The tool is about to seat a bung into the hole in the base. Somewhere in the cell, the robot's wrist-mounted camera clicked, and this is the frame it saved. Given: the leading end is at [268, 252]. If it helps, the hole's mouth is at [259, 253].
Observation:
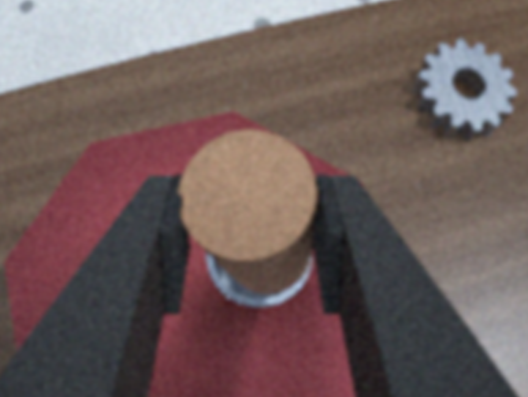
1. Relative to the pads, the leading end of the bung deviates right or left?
Right

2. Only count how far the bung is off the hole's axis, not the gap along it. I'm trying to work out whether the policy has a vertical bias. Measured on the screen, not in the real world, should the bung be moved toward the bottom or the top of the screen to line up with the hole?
Top

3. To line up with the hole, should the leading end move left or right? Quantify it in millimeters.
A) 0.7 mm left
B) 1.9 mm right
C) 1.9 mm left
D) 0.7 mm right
C

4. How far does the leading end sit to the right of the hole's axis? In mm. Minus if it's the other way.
+1.9
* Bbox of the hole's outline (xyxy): [212, 208, 306, 299]
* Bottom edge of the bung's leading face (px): [269, 294]
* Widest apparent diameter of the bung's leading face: 85 px
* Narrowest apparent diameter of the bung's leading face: 81 px
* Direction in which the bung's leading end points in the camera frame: [0.11, 0.41, 0.90]

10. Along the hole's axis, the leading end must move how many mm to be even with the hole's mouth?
Can't tell exactly from nearly end-on: roughly 0 to 12 mm. A side view would help.
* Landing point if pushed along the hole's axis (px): [268, 260]
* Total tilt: 7 deg
